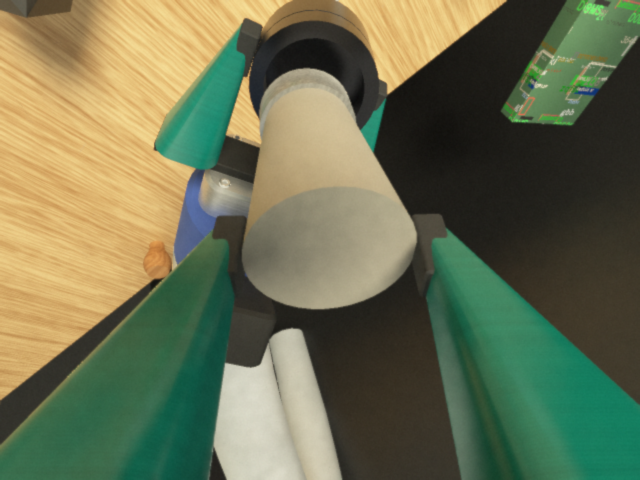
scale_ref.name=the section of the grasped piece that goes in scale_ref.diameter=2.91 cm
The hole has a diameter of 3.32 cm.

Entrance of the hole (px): (314, 92)
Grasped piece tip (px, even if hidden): (305, 113)
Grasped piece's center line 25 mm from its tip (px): (312, 155)
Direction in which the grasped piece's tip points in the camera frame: [-0.10, -0.71, 0.70]
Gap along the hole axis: 8 mm
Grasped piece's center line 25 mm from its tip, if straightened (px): (303, 156)
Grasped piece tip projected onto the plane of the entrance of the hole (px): (305, 101)
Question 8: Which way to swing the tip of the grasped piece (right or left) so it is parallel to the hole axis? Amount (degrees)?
6° right
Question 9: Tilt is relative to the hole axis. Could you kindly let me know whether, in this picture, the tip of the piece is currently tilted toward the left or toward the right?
The tip is tilted toward the left.
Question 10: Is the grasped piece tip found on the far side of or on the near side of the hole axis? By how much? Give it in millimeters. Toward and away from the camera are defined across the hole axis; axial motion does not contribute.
3 mm to the far side
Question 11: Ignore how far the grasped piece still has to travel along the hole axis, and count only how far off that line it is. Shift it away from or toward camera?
Toward
